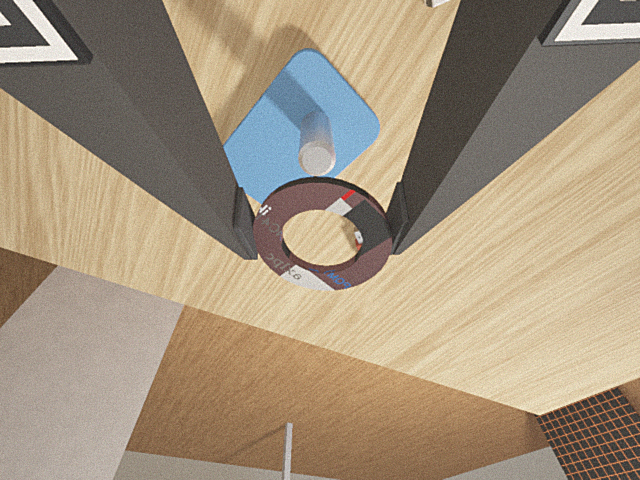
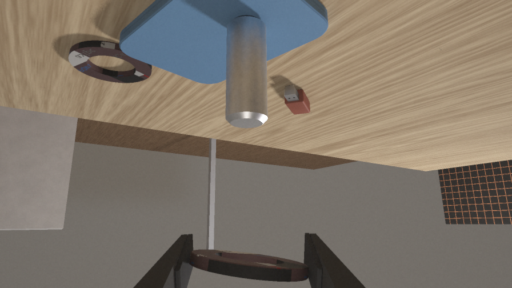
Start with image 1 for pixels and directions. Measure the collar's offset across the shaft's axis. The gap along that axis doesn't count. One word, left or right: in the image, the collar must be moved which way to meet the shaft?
left

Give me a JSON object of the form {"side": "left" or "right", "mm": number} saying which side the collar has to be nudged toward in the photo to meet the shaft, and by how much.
{"side": "left", "mm": 1.2}

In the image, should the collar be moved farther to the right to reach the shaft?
No

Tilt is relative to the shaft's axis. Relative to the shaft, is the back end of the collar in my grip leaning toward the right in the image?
No

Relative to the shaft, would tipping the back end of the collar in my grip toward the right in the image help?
Yes

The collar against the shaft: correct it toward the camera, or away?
toward the camera

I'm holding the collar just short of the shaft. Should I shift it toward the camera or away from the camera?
I should shift it toward the camera.
